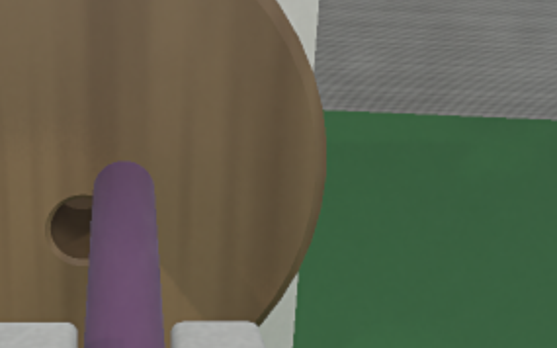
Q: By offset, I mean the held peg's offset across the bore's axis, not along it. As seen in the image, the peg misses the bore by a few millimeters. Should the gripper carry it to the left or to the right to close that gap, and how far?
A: To the left, 6 mm

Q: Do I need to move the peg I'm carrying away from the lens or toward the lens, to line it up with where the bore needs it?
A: I need to move it away from the lens.

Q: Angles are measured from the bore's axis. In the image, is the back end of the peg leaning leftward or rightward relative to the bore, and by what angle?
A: Leftward, 2.2°

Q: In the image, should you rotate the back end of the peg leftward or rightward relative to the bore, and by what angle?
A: Rightward, 2.2°
